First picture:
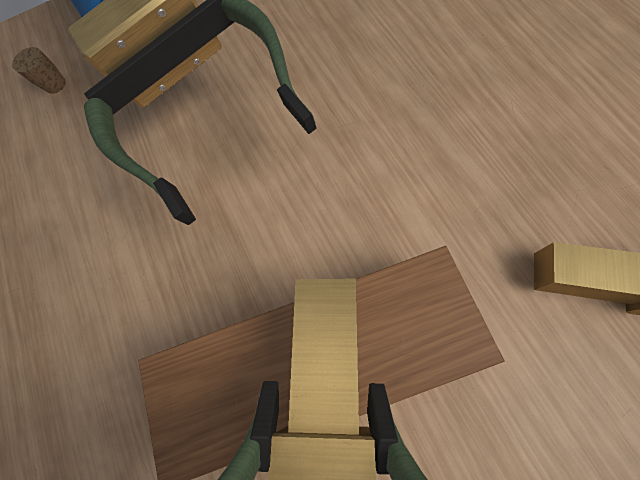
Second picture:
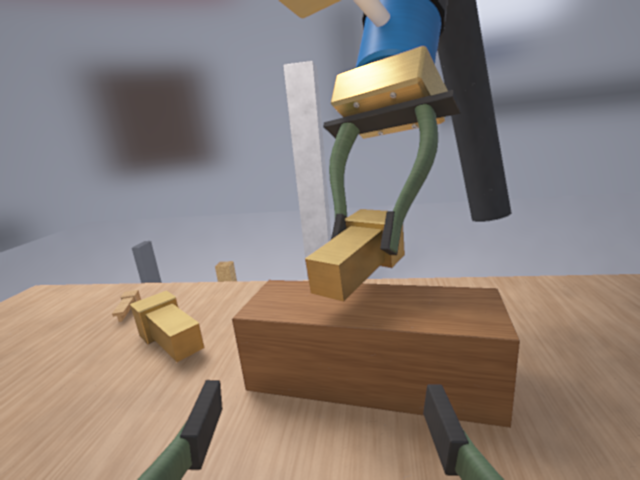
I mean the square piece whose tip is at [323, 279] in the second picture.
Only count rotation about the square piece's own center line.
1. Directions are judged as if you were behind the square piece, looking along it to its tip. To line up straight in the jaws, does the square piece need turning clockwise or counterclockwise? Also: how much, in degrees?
6° clockwise

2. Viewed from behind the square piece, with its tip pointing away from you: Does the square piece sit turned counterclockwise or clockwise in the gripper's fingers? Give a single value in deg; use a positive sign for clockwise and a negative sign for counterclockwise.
-6

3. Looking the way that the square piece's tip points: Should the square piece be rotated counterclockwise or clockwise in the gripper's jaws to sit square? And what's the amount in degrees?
6° clockwise
